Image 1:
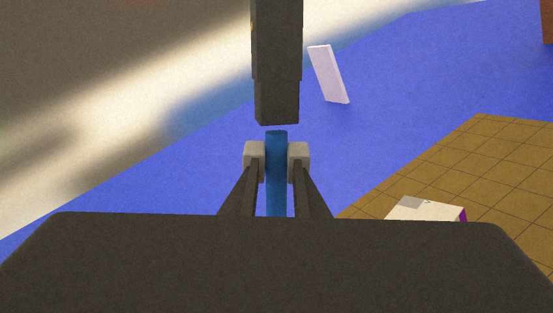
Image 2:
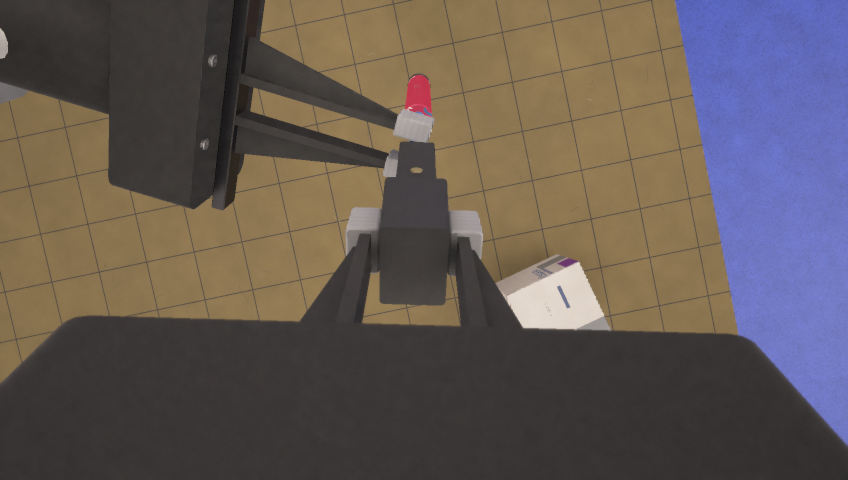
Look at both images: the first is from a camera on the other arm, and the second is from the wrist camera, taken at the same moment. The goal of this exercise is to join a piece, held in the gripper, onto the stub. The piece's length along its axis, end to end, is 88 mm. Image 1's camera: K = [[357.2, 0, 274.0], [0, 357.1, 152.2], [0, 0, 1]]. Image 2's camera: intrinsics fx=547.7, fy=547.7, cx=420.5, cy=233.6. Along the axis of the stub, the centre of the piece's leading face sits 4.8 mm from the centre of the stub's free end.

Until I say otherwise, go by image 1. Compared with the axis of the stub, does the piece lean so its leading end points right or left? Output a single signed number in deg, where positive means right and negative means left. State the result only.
0

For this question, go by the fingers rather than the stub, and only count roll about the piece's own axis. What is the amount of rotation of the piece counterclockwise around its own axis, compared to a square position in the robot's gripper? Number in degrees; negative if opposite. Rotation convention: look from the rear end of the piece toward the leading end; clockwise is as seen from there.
0
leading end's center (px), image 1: (276, 121)
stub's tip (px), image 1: (276, 132)
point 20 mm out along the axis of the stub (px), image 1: (276, 85)
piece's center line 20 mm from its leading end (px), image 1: (276, 73)
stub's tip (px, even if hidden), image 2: (416, 158)
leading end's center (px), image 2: (416, 161)
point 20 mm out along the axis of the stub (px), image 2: (416, 174)
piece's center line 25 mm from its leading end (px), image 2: (415, 183)
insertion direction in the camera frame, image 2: [0.00, -0.43, 0.90]
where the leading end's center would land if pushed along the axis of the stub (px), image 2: (416, 158)
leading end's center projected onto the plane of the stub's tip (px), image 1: (276, 132)
